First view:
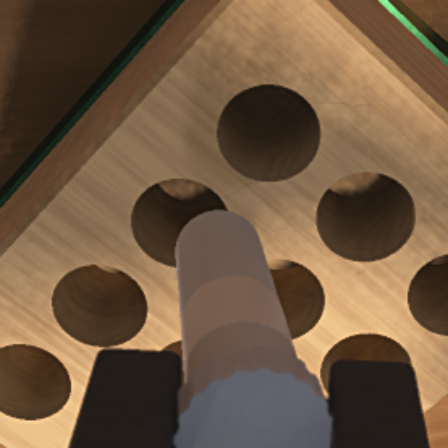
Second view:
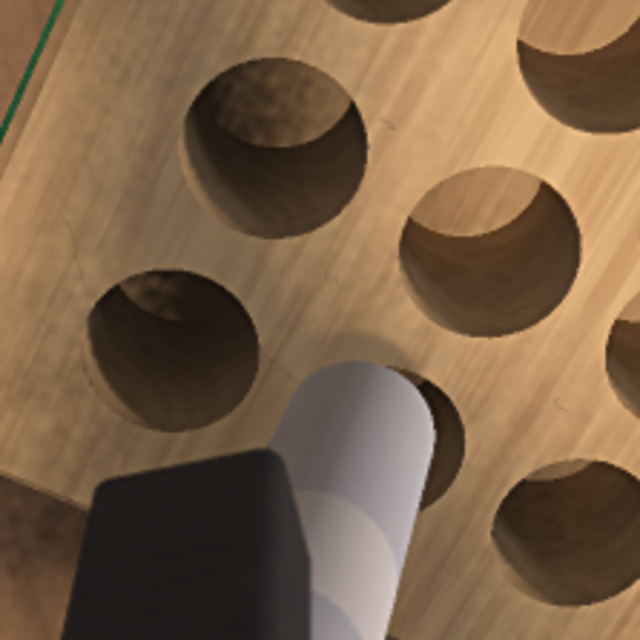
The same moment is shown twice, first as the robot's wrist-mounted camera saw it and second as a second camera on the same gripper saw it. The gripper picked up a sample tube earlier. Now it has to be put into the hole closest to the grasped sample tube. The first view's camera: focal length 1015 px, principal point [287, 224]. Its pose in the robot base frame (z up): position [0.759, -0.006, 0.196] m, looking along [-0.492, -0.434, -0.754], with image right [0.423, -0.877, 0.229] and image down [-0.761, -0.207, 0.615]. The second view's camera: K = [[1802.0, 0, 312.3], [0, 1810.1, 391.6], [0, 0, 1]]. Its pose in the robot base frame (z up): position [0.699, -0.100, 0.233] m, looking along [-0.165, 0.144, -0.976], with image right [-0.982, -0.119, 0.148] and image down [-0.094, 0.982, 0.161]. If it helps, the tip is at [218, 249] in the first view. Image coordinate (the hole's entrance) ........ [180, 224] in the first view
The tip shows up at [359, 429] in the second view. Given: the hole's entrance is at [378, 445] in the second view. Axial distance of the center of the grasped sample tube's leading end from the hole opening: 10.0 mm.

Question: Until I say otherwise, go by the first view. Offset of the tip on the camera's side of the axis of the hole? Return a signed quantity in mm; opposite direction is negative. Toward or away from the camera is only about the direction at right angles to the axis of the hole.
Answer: 2
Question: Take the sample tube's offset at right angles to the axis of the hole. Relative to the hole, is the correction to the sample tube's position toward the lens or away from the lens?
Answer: Away from the lens
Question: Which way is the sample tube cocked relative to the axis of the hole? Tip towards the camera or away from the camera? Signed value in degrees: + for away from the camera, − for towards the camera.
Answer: 9.3
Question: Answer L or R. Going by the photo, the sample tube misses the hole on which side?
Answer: R
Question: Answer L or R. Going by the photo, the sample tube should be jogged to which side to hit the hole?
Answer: L
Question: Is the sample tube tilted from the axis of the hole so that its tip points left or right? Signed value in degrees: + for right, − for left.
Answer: -5.9
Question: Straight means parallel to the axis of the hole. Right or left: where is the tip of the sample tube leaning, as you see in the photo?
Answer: left
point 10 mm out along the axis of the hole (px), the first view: [175, 250]
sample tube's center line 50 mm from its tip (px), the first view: [244, 386]
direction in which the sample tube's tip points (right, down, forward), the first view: [-0.13, -0.32, 0.94]
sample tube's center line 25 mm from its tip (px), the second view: [318, 540]
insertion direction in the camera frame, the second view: [-0.01, -0.44, 0.90]
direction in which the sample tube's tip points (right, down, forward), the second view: [0.16, -0.35, 0.92]
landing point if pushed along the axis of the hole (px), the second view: [356, 384]
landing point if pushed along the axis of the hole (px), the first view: [221, 223]
